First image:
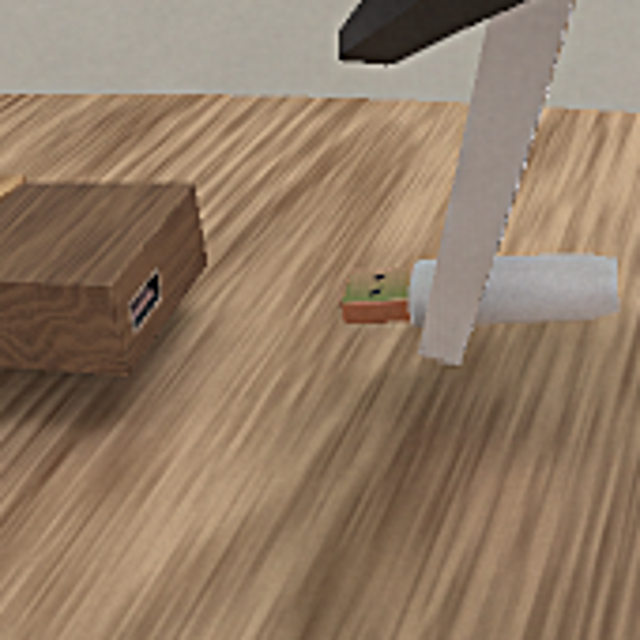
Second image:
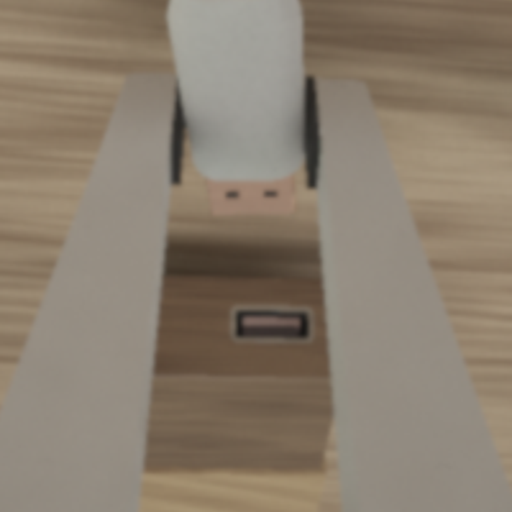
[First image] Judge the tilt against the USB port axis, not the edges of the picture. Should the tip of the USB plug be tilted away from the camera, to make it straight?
Yes
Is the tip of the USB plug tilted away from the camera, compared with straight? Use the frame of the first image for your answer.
No
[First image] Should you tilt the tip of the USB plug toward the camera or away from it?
away
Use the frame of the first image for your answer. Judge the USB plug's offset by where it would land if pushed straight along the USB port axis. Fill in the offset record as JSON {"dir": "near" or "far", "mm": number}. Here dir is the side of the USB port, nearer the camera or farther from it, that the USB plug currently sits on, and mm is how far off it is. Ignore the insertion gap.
{"dir": "far", "mm": 4.1}
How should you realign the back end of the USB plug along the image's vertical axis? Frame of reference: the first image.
Tilt it down
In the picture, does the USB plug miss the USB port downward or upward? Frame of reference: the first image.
It misses upward in the picture.
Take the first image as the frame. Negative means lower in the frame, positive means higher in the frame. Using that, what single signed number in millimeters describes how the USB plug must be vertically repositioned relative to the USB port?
-2.5 mm
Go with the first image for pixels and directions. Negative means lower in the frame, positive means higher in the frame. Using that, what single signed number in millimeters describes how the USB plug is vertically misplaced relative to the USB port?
+2.5 mm
